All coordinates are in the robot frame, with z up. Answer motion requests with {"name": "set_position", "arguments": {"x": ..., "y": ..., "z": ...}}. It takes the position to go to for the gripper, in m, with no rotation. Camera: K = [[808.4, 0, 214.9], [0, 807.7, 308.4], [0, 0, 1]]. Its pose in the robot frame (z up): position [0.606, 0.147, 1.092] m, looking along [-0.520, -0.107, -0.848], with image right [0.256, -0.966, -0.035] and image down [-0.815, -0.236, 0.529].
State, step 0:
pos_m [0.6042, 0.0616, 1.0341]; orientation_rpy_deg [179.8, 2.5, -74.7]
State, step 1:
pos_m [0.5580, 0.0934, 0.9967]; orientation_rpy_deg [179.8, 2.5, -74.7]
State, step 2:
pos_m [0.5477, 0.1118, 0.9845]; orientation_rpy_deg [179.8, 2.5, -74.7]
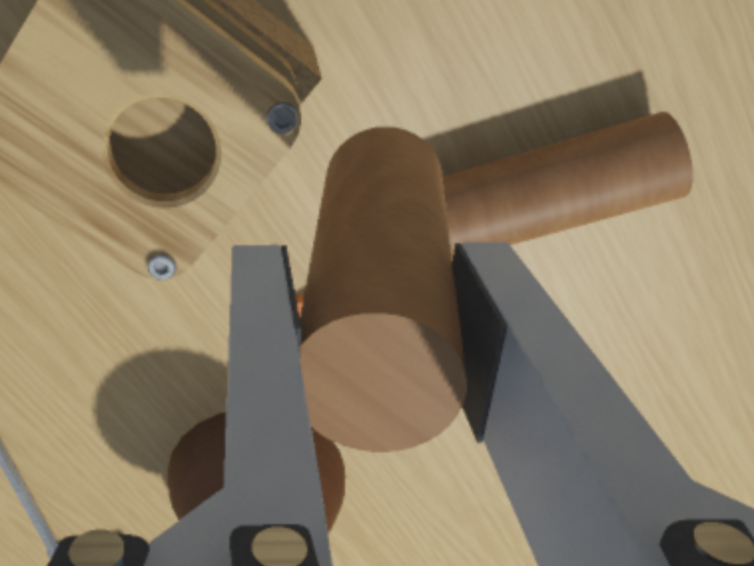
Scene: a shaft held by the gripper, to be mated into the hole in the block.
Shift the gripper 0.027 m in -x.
{"name": "set_position", "arguments": {"x": 0.5207, "y": 0.1118, "z": 0.9845}}
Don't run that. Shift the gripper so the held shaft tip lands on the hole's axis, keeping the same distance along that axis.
{"name": "set_position", "arguments": {"x": 0.5380, "y": 0.1556, "z": 0.9845}}
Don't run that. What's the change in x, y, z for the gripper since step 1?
[-0.0103, 0.0184, -0.0122]
